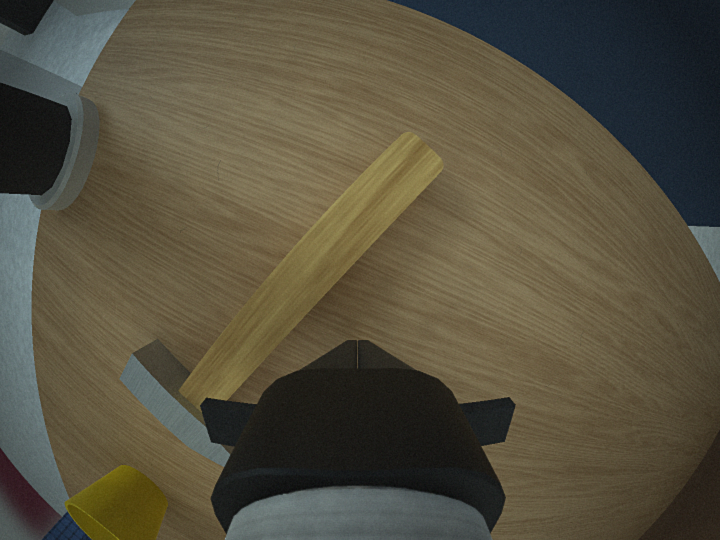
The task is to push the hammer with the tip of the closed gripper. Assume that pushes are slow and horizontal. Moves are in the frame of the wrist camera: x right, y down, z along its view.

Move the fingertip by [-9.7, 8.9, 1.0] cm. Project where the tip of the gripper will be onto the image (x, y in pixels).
[213, 465]

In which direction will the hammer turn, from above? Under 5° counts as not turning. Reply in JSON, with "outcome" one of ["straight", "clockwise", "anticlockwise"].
{"outcome": "clockwise"}
